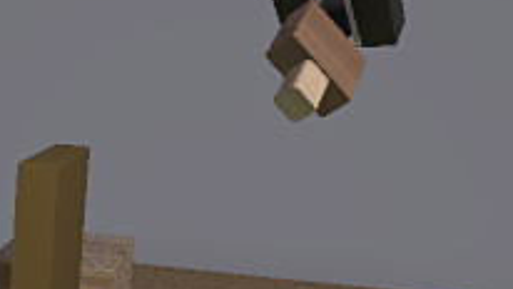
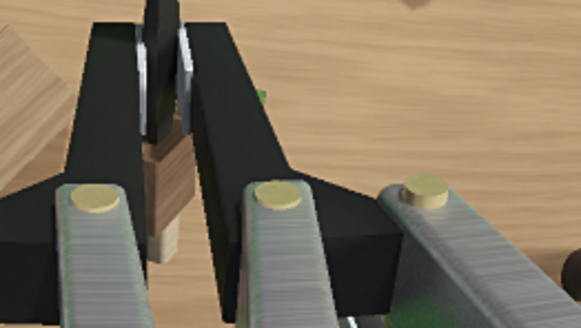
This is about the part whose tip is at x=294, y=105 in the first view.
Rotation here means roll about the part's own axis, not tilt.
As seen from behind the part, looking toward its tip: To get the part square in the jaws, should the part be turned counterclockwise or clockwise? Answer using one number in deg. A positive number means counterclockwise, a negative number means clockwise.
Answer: 28
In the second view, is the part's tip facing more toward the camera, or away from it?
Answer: Away
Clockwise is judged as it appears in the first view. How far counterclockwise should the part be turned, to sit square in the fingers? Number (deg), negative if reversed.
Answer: -28
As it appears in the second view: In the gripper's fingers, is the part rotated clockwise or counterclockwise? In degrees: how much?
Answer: 28° clockwise
